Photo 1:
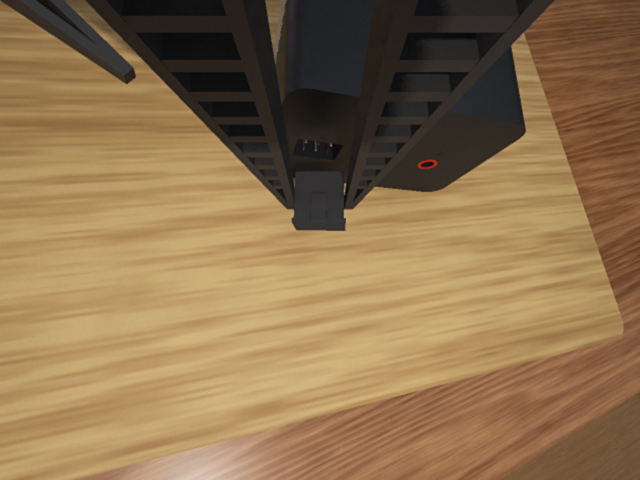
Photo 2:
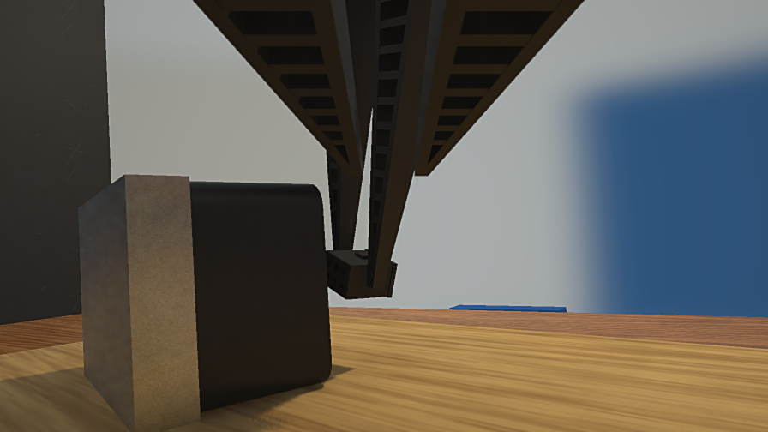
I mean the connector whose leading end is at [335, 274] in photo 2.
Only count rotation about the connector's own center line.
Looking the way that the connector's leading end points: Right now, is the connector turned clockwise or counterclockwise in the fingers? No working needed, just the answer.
counterclockwise
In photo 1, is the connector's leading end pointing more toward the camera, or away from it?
away
